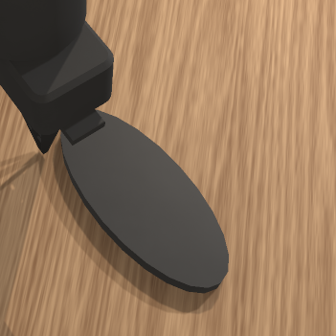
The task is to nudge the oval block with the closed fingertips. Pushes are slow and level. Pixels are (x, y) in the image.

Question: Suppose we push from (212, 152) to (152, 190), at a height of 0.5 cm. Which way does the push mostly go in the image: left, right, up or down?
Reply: left

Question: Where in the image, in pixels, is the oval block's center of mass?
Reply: (140, 197)

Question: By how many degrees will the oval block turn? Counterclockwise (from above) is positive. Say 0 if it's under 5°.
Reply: 0
